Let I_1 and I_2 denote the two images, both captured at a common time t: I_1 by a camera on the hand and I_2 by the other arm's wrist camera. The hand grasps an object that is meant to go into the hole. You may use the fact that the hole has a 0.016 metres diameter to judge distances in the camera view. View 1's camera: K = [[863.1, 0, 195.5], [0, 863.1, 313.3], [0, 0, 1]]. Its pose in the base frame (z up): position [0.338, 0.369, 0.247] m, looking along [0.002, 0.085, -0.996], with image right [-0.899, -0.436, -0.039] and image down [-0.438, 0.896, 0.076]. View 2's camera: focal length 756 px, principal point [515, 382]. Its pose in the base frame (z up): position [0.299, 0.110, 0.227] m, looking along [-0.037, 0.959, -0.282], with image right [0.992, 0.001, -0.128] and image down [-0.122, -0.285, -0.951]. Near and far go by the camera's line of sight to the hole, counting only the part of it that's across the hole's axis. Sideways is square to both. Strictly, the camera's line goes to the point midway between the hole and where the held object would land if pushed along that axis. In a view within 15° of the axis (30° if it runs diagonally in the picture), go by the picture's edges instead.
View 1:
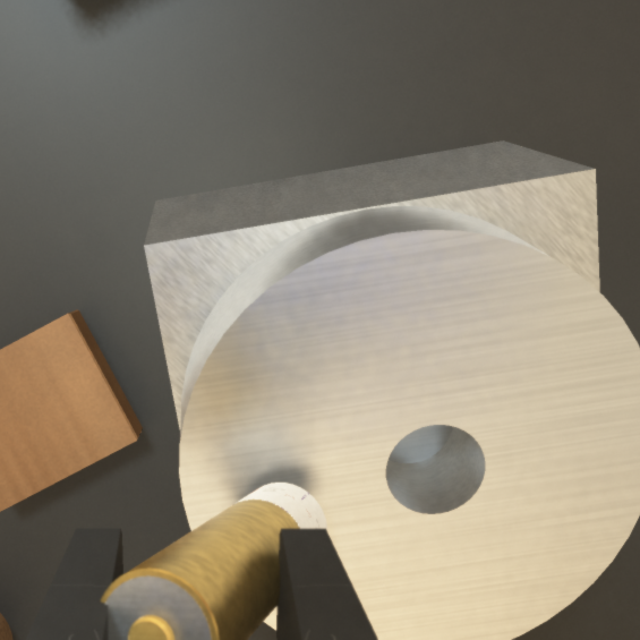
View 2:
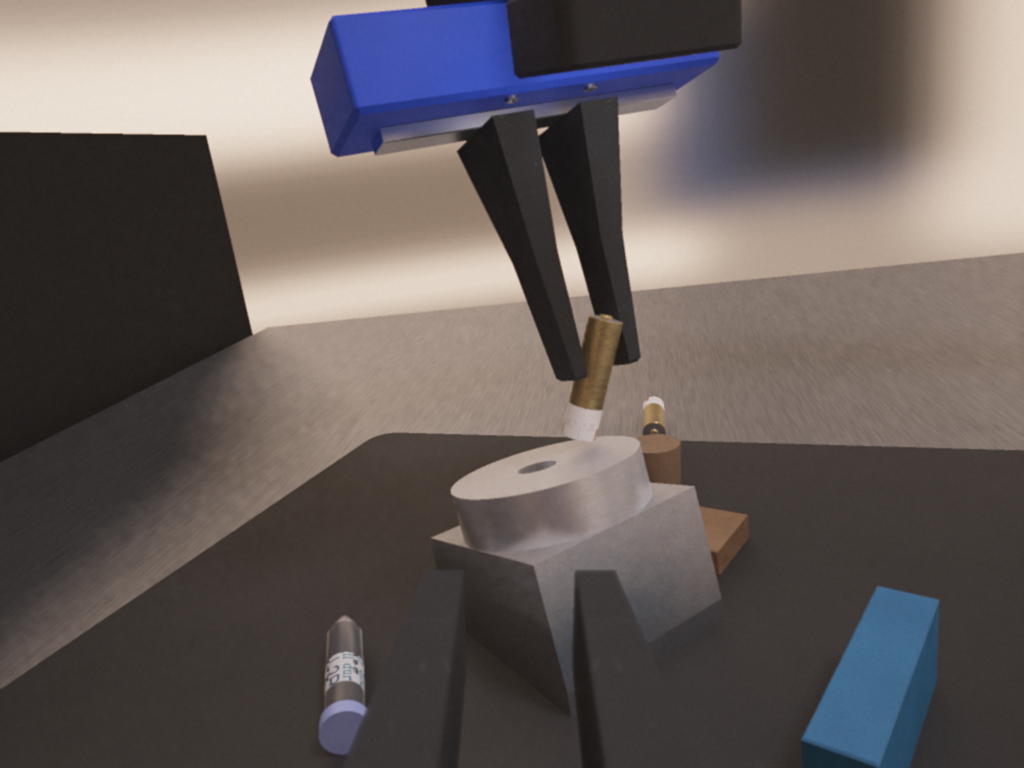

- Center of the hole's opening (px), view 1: [435, 470]
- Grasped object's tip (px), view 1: [283, 527]
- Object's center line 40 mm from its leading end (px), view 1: [189, 607]
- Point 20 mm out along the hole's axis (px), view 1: [473, 537]
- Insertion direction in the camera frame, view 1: [0.00, -0.30, 0.96]
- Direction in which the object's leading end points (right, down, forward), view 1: [0.36, 0.00, 0.93]
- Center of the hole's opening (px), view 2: [536, 467]
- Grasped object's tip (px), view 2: [578, 436]
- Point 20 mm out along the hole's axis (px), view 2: [524, 418]
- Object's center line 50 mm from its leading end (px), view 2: [605, 318]
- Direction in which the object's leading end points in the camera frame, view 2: [-0.20, 0.96, 0.20]
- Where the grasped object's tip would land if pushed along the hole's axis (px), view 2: [581, 447]
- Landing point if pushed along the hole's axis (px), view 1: [280, 512]

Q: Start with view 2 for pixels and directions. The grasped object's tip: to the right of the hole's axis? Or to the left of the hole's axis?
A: Right

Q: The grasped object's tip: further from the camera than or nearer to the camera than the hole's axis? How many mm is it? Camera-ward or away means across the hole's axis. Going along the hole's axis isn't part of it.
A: Further, 16.9 mm

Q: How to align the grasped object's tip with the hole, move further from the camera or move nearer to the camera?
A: Nearer

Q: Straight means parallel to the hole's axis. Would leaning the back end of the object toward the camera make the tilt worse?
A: Yes

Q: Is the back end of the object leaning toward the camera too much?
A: Yes

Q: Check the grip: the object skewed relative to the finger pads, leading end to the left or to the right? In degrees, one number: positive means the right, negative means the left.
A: -21
